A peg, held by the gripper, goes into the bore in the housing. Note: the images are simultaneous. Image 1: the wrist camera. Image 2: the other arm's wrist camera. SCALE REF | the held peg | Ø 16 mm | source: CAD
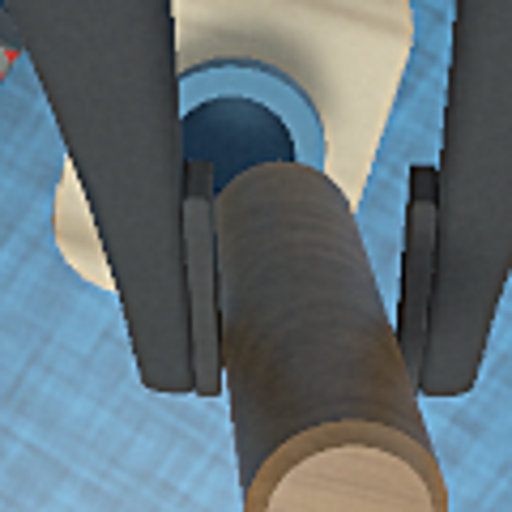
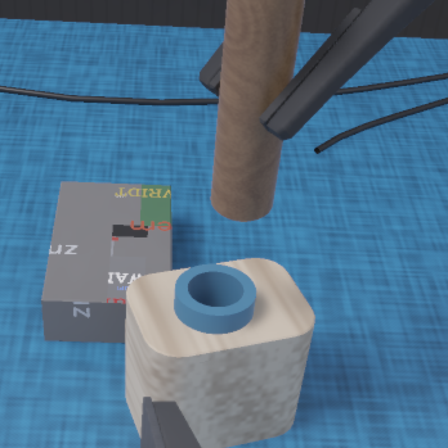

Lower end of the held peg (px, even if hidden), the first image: (280, 226)
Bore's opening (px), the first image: (231, 159)
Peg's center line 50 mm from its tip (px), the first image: (326, 426)
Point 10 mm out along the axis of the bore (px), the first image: (227, 178)
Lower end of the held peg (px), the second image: (241, 204)
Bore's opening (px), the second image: (215, 288)
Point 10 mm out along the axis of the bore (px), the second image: (218, 261)
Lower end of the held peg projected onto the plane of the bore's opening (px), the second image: (229, 301)
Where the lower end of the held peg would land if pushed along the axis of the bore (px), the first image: (285, 160)

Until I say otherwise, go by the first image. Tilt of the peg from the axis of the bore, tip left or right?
Left

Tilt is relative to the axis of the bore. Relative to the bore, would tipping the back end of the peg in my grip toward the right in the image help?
No

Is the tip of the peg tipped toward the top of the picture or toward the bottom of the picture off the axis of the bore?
Up

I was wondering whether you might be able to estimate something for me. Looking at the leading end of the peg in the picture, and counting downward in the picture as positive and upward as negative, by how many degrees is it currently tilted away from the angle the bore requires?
-5°
